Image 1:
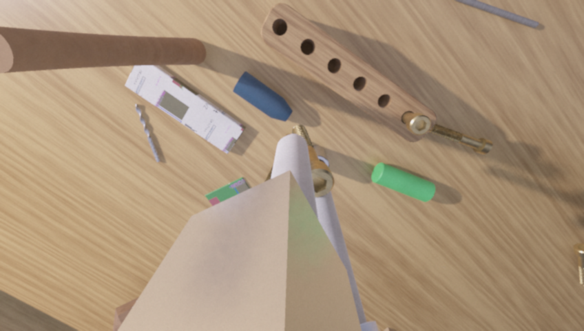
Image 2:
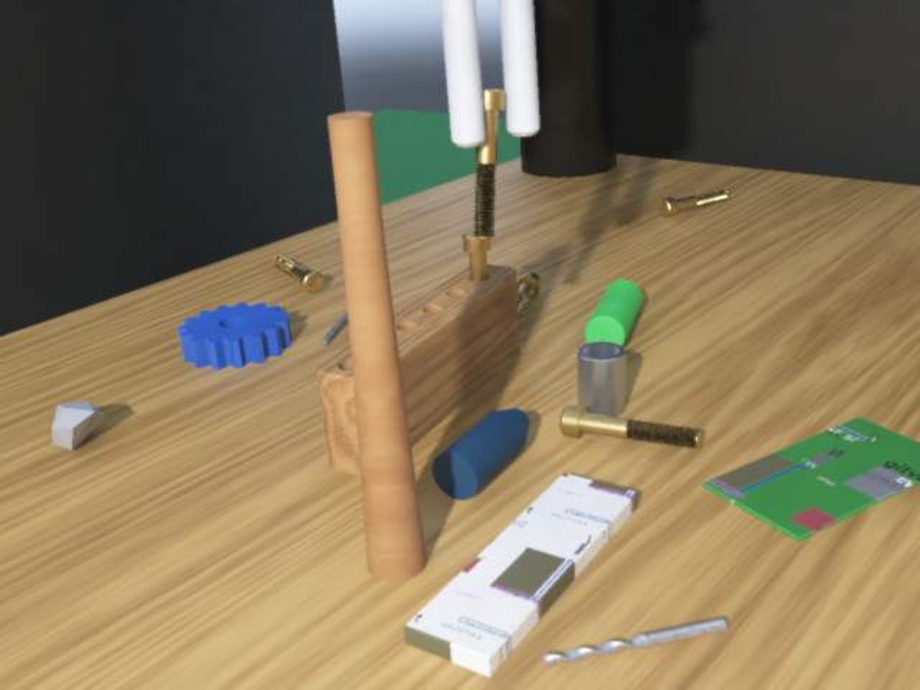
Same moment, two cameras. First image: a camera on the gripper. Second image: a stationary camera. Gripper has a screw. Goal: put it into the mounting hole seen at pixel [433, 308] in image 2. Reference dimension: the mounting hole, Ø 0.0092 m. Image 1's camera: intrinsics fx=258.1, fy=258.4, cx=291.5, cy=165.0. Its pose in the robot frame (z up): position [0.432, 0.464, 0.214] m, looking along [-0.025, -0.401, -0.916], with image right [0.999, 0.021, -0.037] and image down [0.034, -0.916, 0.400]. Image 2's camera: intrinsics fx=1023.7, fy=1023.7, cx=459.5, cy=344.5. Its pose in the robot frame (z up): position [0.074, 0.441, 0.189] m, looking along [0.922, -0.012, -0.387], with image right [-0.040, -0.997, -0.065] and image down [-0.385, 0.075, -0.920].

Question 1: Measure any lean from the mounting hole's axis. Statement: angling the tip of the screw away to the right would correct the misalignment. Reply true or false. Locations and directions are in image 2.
true
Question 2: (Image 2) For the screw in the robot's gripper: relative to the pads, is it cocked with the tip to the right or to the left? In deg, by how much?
9 deg left
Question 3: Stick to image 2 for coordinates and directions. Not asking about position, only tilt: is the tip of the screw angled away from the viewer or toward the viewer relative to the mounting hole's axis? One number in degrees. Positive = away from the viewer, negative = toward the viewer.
-8
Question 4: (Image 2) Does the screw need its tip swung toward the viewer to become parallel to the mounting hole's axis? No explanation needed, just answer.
no
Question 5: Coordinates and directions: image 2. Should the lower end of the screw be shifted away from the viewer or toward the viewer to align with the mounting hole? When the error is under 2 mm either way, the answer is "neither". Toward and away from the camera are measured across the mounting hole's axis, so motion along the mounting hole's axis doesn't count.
away
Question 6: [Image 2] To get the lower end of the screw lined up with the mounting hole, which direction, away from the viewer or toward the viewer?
away
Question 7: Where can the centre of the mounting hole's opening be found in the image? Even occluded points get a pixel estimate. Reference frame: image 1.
(360, 83)
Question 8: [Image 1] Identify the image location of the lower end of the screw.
(299, 131)
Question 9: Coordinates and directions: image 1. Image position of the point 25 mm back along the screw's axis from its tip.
(306, 151)
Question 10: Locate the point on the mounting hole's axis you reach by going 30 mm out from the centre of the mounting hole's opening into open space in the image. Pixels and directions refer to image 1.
(371, 90)
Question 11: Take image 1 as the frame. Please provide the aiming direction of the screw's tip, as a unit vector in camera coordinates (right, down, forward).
[-0.11, -0.48, 0.87]
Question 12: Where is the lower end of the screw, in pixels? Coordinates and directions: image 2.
(483, 236)
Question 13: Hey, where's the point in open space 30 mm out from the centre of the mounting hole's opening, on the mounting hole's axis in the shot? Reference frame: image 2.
(427, 238)
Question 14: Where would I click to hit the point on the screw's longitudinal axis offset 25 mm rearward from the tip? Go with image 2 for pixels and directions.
(485, 167)
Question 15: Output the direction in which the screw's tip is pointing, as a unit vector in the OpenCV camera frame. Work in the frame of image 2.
[-0.02, 0.97, 0.25]
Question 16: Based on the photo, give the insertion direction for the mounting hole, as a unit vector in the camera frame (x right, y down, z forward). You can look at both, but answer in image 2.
[0.06, 0.92, 0.39]
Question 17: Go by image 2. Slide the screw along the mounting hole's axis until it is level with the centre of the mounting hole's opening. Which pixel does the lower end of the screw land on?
(489, 340)
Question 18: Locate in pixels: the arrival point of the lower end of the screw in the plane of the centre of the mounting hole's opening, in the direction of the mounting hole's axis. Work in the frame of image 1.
(299, 114)
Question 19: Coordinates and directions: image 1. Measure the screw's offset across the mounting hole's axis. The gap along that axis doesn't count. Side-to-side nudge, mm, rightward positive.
38.5 mm
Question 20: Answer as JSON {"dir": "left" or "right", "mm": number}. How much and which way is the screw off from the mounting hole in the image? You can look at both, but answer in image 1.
{"dir": "left", "mm": 38.5}
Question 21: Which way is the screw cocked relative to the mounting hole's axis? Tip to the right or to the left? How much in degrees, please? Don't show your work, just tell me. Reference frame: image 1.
8 deg left
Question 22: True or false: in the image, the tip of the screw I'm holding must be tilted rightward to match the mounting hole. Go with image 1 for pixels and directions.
True
